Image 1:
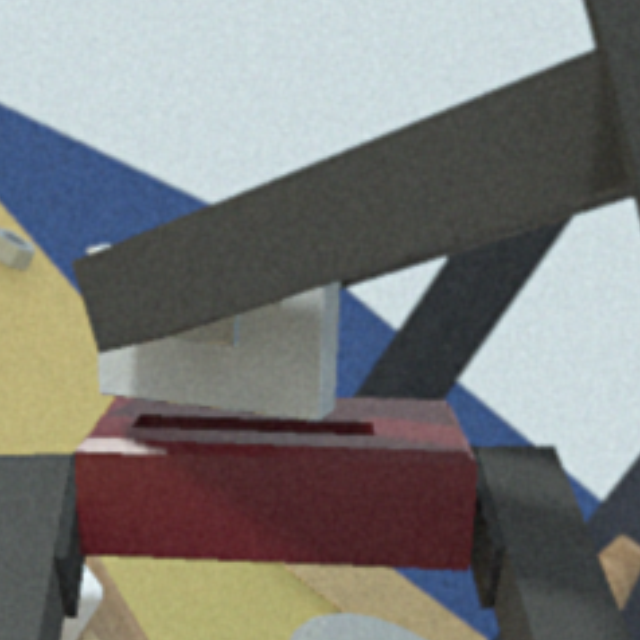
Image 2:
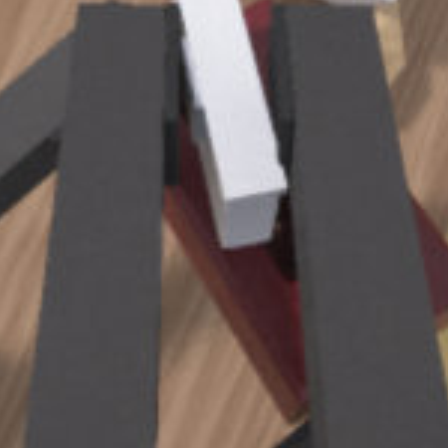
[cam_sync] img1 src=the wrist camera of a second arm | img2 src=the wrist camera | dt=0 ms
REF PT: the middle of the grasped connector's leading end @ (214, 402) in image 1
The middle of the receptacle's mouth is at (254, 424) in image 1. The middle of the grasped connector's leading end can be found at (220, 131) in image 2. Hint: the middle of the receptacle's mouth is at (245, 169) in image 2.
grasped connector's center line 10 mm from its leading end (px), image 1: (214, 329)
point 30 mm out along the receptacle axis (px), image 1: (258, 201)
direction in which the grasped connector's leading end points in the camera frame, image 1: [-0.02, 0.96, 0.28]
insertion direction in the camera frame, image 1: [-0.02, 0.96, 0.28]
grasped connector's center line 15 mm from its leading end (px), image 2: (223, 82)
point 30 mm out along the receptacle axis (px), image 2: (257, 69)
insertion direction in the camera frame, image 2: [-0.02, 0.53, 0.85]
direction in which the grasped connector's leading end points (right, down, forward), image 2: [-0.02, 0.53, 0.85]
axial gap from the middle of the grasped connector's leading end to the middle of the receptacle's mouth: 3.3 mm
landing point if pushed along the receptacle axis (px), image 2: (219, 141)
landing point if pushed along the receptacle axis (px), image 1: (214, 425)

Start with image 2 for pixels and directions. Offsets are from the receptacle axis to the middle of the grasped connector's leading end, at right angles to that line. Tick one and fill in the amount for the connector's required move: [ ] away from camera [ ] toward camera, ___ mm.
Toward camera, 3.8 mm

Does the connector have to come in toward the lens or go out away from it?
in

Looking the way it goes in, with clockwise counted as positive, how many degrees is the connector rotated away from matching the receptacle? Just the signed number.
+19

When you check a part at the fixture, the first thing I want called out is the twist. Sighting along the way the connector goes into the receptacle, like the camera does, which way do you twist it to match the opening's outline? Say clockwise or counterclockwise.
counterclockwise

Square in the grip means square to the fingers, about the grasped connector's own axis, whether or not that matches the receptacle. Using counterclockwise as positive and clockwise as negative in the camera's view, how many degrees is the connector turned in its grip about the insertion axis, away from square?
+12°

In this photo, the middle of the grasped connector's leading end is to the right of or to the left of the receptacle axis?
left

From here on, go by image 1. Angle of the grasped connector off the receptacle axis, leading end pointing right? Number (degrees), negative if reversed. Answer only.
0
